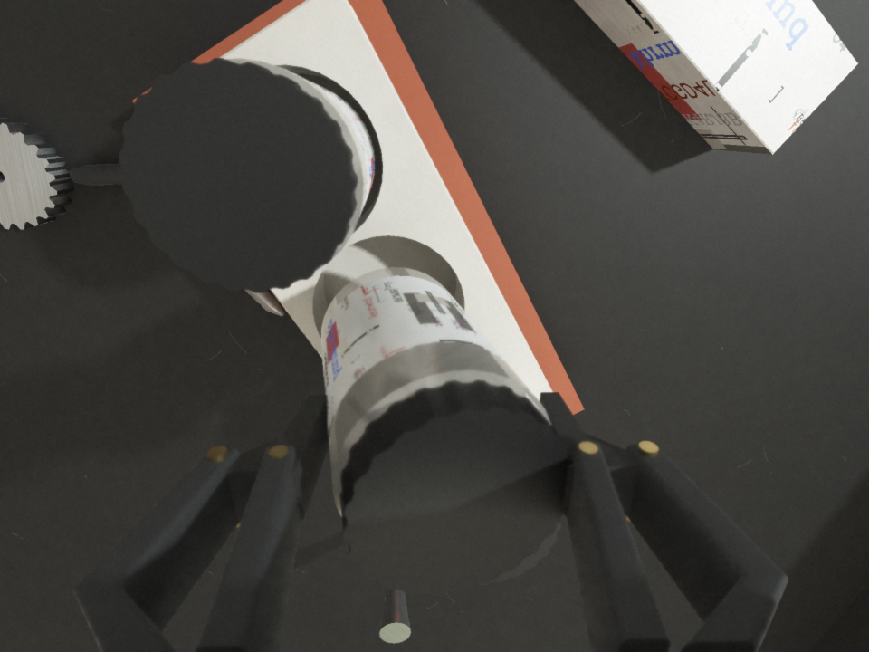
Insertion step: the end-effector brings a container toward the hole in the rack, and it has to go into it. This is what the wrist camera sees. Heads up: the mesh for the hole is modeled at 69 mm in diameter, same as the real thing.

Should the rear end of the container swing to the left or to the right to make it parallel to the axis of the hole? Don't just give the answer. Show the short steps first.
Leading end at (392, 332)
50 mm back along its center line: (416, 392)
If it were straight, that would be at (391, 393)
The difference has a component of 25.5 px to the right
At about 2.94 px/mm, that's 25.5 / 2.94 = 8.7 mm
Its rear end leans asin(8.7 / 50) = 10° that way, so its leading end points to the left
Final answer: Left
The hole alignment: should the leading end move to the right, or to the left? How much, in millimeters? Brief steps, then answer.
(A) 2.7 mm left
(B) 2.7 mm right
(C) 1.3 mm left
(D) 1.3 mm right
Leading end at (392, 332), hole at (389, 310)
Gap along the axis ≈ 11.6 mm
Pushed straight in, it lands at (392, 322)
Its miss has a component of 2.8 px to the right
Scale that way ≈ 2.2 px/mm
Offset = 2.8 / 2.2 = 1.3 mm
Final answer: C
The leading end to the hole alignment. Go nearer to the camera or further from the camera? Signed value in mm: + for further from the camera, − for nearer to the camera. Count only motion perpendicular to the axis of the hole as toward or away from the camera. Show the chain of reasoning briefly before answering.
Leading end at (392, 332), hole at (389, 310)
Gap along the axis ≈ 11.6 mm
Pushed straight in, it lands at (392, 322)
Its miss has a component of 11.6 px further from the camera
Scale that way ≈ 2.02 px/mm
Offset = 11.6 / 2.02 = 5.7 mm
Final answer: -5.7
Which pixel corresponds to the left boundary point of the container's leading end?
(325, 336)
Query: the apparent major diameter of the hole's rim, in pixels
152
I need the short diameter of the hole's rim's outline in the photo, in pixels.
140
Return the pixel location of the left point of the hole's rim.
(312, 308)
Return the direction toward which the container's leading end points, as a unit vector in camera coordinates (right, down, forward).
[-0.26, -0.39, 0.88]
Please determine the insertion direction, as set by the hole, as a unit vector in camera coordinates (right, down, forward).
[-0.09, -0.40, 0.91]
